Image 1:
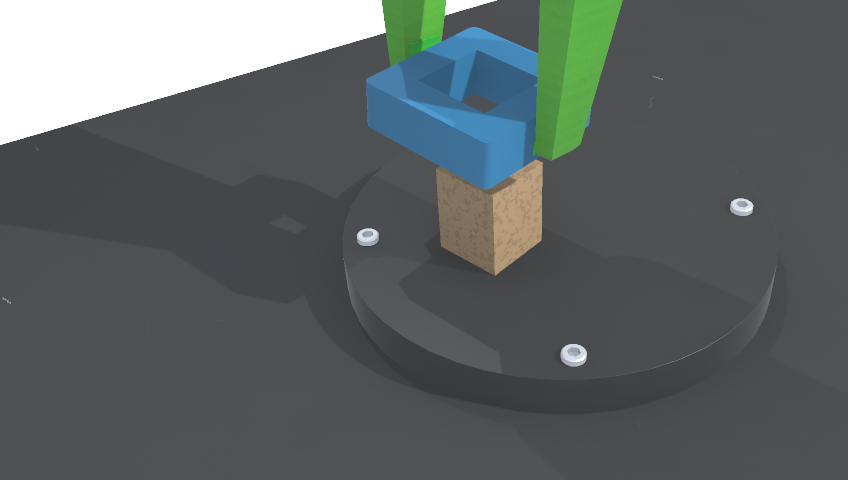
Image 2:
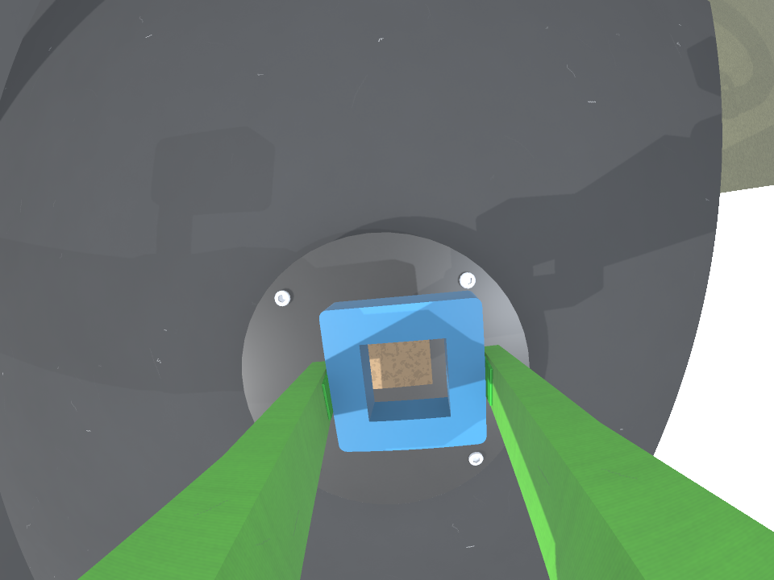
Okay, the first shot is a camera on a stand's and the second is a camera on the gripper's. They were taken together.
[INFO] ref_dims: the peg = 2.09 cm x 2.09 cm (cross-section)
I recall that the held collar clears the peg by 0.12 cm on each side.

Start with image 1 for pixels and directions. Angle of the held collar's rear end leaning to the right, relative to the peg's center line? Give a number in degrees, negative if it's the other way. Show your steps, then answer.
Leading end at (478, 124)
10 mm back along its center line: (479, 92)
If it were straight, that would be at (477, 92)
The difference has a component of 2.6 px to the right
At about 3.8 px/mm, that's 2.6 / 3.8 = 0.7 mm
Its rear end leans asin(0.7 / 10) = 4° that way, so its leading end points to the left
Answer: 4

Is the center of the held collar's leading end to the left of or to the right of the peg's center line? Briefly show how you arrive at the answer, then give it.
Leading end at (478, 124), peg at (489, 165)
Gap along the axis ≈ 12.6 mm
Pushed straight on, it lands at (479, 163)
Its miss has a component of 9.1 px to the left
Scale that way ≈ 3.61 px/mm
Offset = 9.1 / 3.61 = 2.5 mm
Answer: Left

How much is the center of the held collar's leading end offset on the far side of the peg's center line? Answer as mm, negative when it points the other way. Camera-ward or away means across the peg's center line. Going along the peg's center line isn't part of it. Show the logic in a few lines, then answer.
Image 1: leading end at (478, 124), peg at (489, 165)
Image 2: leading end at (407, 365), peg at (399, 358)
Let g be the gap along the axis, d the offset away from image 1's camera, and s the offset to the right in image 1
s ≈ -2.5 mm
In image 1 it looks 11.0 mm out along the axis: 0.83 g + 0.56 d = 11.0
In image 2 it looks 2.5 mm across the axis (right is positive): 0.74 d - 0.67 s = 2.5
Solving: g = 12.5 mm, d = 1.1 mm
Answer: 1.1

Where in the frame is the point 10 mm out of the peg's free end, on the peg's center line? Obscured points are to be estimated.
(488, 134)

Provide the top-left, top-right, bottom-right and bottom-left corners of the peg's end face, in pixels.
(435, 168), (485, 136), (542, 162), (492, 196)

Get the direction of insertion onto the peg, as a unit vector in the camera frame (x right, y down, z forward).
[0.06, 0.79, 0.61]

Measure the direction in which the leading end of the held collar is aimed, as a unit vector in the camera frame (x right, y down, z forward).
[-0.01, 0.78, 0.63]

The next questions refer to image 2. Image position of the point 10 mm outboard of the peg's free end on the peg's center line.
(399, 366)

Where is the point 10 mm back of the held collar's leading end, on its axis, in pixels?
(406, 377)

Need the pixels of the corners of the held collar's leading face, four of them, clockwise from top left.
(329, 302), (474, 289), (480, 421), (348, 430)

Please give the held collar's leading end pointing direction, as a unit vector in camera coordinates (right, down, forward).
[0.09, -0.14, 0.99]

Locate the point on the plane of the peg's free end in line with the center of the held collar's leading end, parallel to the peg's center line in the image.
(407, 355)

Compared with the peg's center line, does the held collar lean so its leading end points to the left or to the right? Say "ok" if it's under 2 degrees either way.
Right

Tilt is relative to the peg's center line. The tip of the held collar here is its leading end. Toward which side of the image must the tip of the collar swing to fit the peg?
Left

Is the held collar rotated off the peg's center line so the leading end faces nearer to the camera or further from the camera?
Nearer

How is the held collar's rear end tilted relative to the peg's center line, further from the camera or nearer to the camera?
Further
